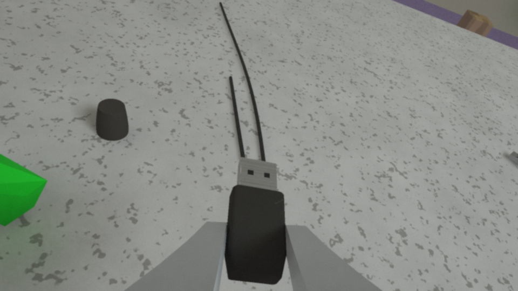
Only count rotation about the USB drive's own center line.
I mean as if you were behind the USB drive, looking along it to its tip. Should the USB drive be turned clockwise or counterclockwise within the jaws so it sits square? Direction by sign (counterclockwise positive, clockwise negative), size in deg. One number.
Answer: 12
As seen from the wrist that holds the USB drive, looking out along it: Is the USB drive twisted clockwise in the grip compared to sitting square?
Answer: yes
